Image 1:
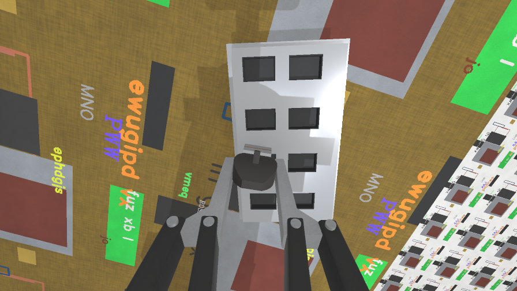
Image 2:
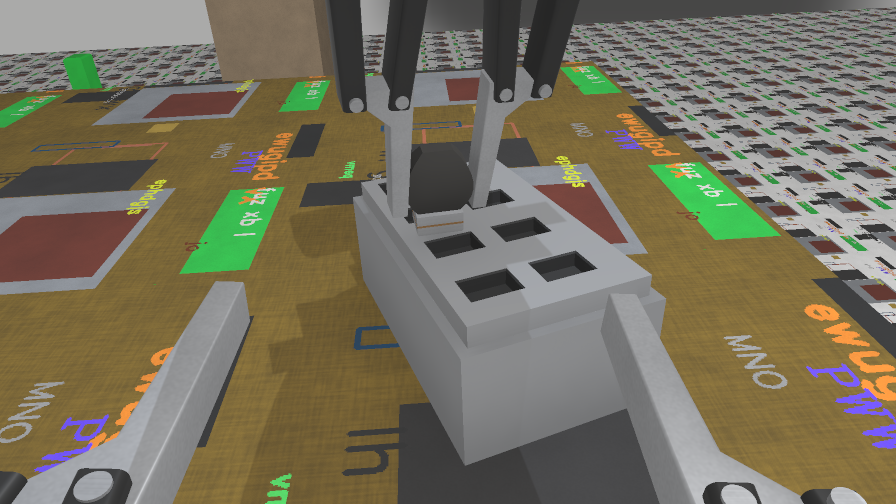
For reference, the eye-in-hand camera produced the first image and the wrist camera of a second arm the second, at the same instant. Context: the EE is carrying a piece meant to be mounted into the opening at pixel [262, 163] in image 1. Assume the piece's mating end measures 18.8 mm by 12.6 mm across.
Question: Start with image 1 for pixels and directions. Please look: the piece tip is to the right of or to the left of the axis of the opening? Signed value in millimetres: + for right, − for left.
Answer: -4.5
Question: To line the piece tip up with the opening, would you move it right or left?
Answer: Right
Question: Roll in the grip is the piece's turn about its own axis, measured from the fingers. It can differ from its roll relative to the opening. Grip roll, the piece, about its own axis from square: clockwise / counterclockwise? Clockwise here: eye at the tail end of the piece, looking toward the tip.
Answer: Clockwise
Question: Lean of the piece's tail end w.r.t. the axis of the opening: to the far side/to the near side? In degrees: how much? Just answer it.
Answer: Far side, 10 degrees
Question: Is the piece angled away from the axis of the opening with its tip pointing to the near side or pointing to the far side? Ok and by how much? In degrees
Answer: Near side, 10 degrees
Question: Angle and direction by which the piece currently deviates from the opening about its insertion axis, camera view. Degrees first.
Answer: 11° clockwise
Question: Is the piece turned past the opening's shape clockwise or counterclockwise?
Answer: clockwise
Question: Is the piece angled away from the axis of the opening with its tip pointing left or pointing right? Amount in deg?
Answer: 0 degrees
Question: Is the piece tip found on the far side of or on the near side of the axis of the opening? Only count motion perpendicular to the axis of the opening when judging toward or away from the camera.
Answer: Near side
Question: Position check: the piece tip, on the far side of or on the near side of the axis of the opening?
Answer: Near side
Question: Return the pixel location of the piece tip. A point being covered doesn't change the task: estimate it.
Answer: [257, 153]
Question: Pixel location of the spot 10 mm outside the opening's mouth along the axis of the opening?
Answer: [261, 169]
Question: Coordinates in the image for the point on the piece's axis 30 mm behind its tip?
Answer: [253, 178]
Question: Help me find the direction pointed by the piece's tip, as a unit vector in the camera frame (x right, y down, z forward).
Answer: [0.06, -0.47, 0.88]
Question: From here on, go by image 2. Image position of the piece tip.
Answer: [437, 224]
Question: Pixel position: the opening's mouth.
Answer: [454, 244]
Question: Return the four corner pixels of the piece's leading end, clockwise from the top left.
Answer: [414, 218], [455, 213], [461, 230], [418, 236]
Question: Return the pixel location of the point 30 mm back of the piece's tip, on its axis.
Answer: [436, 162]
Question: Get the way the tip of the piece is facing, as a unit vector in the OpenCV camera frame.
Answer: [0.00, 0.77, 0.64]
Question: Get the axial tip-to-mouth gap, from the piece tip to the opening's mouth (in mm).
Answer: 4.9 mm
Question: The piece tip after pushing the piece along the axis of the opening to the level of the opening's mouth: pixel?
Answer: [438, 235]
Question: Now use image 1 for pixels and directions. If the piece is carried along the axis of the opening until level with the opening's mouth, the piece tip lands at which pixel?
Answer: [257, 150]
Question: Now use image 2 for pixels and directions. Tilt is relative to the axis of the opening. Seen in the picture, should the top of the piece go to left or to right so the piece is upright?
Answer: left
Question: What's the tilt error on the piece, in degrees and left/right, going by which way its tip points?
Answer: 2° left
